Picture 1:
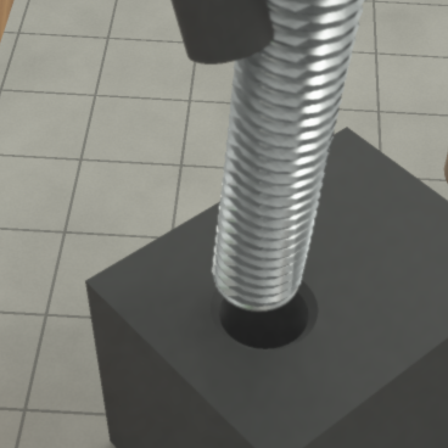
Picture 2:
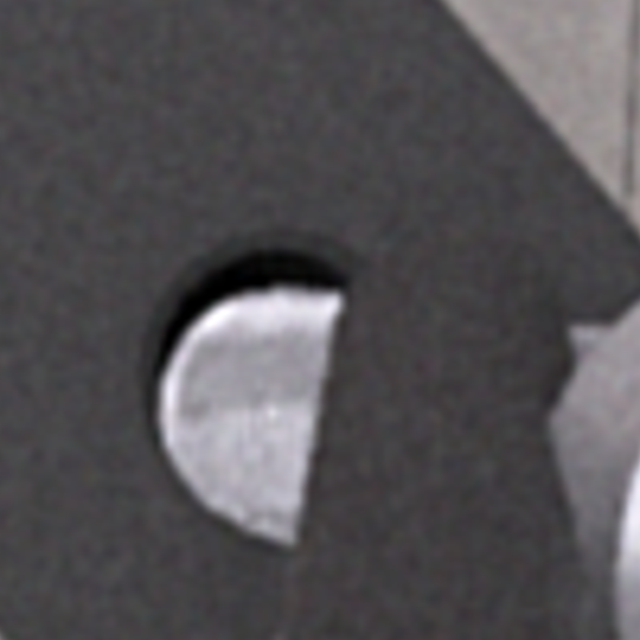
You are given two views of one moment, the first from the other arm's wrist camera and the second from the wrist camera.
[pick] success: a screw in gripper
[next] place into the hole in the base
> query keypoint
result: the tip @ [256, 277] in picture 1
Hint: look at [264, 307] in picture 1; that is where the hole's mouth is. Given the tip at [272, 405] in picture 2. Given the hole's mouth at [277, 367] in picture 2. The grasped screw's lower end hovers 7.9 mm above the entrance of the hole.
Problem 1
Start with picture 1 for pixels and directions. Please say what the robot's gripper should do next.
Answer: Tilt the screw's back end 4° left and 4° to the far side, pivoting on its tip. Shift the screw 2.2 mm right and 2.1 mm to the near side. Then slide it straight in.
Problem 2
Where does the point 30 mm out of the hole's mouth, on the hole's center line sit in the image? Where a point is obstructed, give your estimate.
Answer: [270, 213]
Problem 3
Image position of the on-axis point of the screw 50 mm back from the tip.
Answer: [283, 111]
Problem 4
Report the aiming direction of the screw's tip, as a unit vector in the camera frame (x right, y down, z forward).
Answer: [-0.10, 0.54, 0.83]
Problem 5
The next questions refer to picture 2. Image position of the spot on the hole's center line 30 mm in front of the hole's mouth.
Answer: [360, 419]
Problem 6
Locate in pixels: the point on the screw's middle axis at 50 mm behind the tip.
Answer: [486, 463]
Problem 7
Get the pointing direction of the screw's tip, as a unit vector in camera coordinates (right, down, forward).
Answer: [-0.38, 0.06, 0.92]
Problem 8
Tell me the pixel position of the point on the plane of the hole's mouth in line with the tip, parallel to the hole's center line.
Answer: [253, 392]
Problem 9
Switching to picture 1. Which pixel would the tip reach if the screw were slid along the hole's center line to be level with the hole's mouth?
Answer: [255, 300]
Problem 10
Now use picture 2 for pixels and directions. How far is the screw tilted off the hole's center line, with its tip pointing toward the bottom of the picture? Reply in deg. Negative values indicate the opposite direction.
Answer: 4
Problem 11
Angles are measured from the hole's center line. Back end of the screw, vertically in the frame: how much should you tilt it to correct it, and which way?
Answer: 4°, down
